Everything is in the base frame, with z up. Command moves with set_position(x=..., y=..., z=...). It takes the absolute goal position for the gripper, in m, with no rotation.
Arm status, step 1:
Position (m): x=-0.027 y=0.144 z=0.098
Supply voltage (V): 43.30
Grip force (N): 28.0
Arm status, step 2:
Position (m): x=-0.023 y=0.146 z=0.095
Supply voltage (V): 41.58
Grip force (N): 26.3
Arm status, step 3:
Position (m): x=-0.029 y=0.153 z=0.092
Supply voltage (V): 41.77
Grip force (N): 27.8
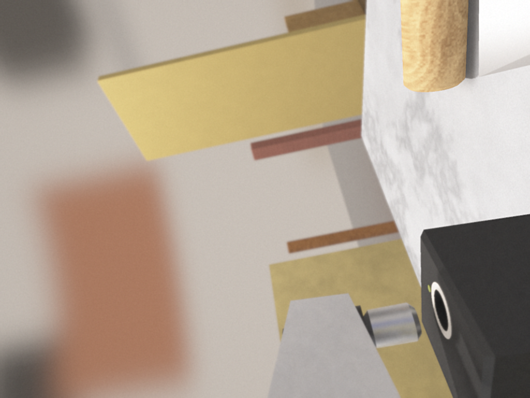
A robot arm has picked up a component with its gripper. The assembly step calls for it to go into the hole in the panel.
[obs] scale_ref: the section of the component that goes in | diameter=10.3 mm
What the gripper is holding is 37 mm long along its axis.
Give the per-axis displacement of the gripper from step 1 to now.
x=-0.002 y=0.009 z=-0.006
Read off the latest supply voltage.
41.77 V
